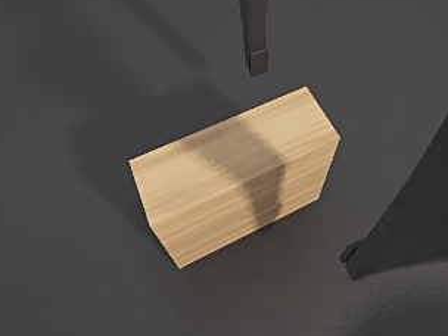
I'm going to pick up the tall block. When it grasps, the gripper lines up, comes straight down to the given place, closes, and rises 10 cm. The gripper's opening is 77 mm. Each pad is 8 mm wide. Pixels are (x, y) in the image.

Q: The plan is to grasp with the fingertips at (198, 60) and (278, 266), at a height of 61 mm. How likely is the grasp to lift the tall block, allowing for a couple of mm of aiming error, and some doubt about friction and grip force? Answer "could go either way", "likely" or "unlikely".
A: could go either way
